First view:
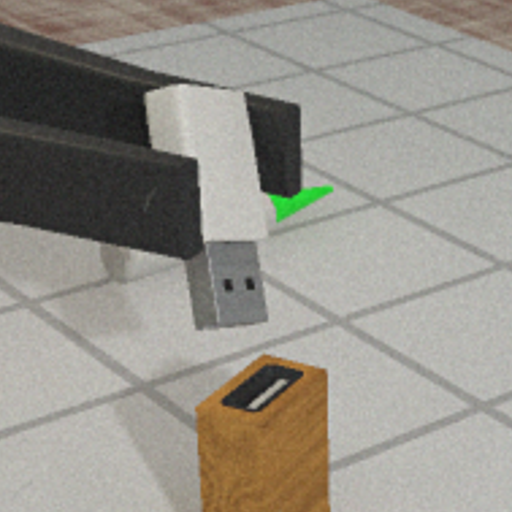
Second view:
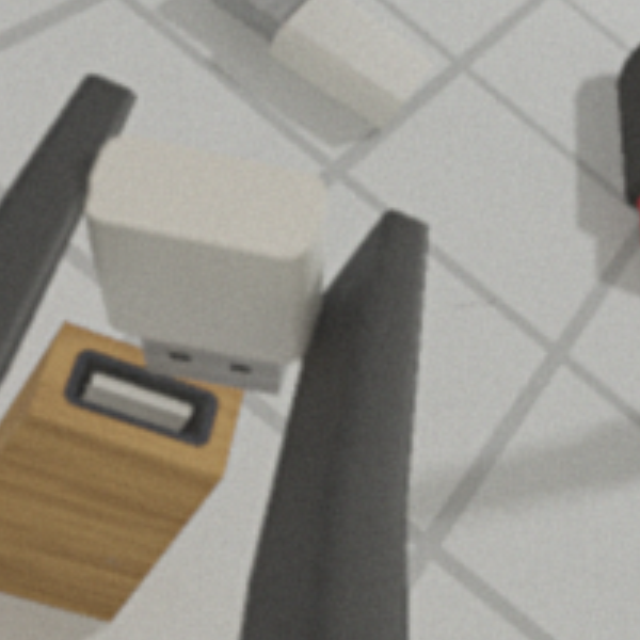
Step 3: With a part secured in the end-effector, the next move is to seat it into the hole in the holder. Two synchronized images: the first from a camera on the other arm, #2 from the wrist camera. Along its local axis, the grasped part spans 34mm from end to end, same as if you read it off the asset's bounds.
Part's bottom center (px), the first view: (232, 326)
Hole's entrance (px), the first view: (262, 387)
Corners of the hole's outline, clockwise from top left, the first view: (226, 402), (270, 366), (297, 373), (254, 409)
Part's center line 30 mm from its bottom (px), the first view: (199, 121)
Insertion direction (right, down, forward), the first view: [-0.05, 0.89, 0.46]
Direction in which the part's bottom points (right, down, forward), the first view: [0.16, 0.99, 0.00]
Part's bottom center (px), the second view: (220, 361)
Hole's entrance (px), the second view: (143, 398)
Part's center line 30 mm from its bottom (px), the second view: (209, 220)
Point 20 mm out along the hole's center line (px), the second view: (235, 268)
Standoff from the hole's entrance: 11.1 mm
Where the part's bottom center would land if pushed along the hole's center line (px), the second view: (169, 430)
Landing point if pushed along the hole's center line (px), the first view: (236, 393)
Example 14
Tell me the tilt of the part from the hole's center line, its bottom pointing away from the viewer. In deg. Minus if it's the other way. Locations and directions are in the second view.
27
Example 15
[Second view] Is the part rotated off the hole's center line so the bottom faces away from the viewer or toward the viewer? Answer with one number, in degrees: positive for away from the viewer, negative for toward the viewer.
27
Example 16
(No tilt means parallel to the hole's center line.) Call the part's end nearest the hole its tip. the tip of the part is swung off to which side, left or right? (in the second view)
right
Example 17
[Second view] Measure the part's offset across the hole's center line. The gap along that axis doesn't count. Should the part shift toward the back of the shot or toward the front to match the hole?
Toward the back
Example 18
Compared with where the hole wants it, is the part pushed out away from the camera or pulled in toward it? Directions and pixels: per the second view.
Pulled in
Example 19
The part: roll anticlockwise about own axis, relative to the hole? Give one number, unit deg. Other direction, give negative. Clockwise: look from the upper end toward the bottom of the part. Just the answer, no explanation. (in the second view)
-2
